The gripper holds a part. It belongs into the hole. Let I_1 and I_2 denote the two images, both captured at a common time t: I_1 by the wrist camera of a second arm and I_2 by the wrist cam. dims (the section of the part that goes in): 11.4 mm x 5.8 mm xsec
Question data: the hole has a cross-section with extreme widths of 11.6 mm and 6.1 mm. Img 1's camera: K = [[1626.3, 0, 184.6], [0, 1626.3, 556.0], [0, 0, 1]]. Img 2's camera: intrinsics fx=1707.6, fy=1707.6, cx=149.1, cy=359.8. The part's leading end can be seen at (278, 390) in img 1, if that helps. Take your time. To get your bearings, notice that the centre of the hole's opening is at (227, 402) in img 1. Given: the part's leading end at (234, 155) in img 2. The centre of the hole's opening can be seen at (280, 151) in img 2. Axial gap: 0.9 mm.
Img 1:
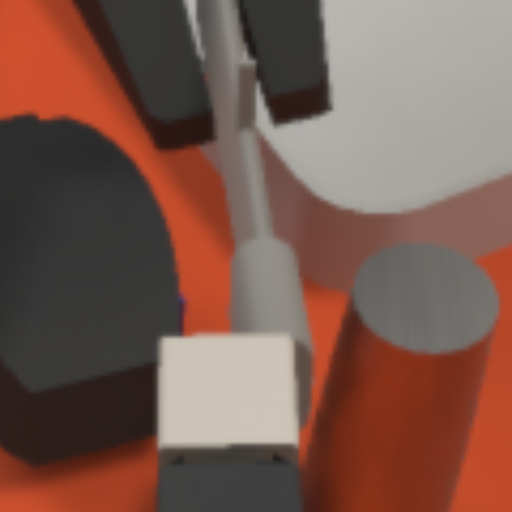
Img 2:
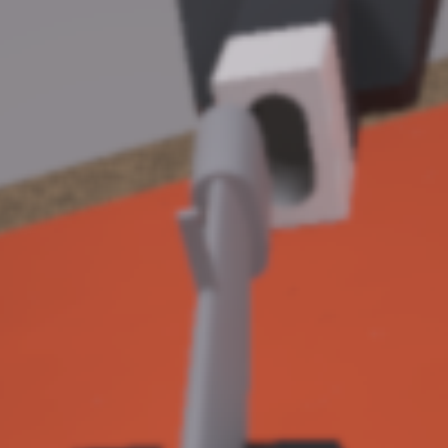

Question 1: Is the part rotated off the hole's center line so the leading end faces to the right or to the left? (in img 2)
Left
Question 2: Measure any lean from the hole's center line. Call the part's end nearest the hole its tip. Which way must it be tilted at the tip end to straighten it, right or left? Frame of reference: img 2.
right
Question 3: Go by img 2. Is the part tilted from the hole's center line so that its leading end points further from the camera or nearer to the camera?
Nearer
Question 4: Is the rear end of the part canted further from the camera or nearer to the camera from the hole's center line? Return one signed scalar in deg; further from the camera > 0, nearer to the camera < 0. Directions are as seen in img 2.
+5
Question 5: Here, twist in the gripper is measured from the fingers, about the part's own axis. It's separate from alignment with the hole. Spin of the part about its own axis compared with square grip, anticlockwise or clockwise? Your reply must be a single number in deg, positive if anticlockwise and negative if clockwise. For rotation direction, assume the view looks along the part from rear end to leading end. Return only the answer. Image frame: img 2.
+11
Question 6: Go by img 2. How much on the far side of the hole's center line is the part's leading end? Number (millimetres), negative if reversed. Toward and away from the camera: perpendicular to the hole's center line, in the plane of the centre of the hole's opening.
+1
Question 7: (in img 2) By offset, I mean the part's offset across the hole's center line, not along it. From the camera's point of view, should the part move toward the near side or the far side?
Toward the near side.
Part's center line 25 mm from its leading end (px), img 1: (251, 223)
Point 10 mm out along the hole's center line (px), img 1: (225, 319)
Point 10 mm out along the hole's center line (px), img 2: (270, 191)
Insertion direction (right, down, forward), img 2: [0.16, -0.46, 0.87]
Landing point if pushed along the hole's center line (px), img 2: (235, 152)
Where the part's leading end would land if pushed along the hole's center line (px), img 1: (278, 397)
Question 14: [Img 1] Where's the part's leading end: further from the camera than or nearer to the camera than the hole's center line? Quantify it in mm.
0 mm
